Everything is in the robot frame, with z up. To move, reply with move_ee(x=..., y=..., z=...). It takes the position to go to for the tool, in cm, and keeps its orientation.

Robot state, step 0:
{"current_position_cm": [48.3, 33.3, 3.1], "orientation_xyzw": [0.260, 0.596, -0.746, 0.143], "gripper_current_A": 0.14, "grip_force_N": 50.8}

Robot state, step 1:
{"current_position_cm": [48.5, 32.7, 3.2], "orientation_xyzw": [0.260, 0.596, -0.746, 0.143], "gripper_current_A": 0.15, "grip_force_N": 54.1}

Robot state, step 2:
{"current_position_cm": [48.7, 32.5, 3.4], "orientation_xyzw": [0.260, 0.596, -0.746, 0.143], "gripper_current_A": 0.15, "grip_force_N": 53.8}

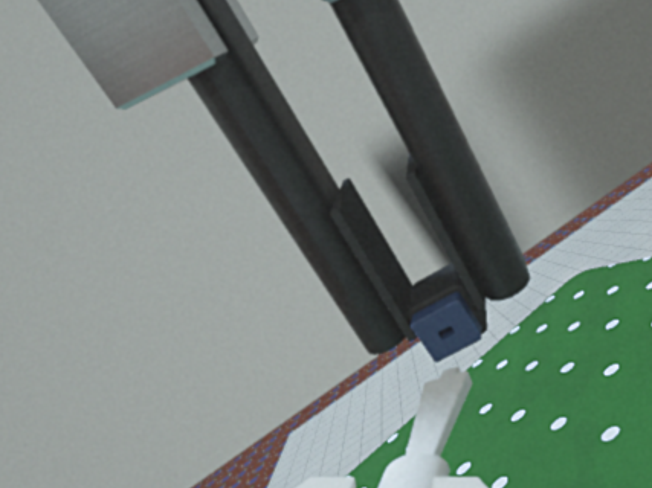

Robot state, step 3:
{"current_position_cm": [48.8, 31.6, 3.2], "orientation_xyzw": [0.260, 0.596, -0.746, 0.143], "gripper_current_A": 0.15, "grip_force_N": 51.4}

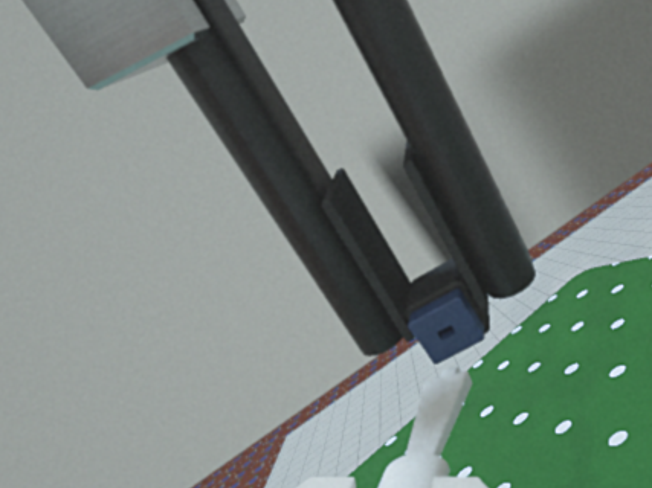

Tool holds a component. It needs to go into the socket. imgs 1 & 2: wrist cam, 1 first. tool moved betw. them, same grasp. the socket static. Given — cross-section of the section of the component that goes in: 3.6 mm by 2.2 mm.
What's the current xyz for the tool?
[48.8, 31.6, 3.2]

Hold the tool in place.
move_ee(x=48.8, y=31.6, z=3.2)
